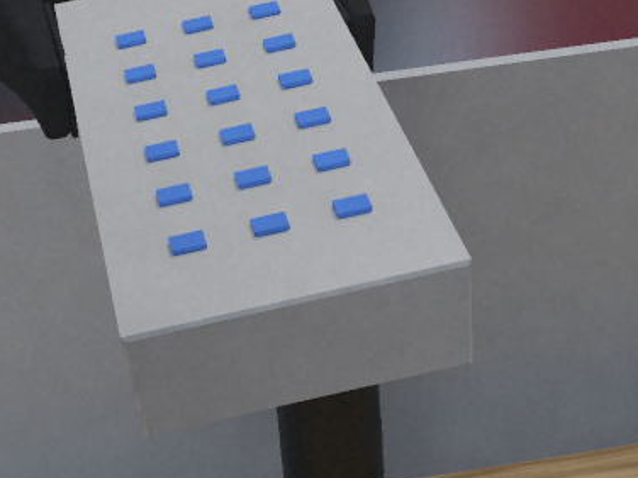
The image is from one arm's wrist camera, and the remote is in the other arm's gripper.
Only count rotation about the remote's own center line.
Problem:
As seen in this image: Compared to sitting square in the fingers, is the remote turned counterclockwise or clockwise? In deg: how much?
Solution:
Counterclockwise, 5°
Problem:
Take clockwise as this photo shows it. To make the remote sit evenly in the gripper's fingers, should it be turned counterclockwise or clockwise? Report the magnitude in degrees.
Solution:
Clockwise, 5°
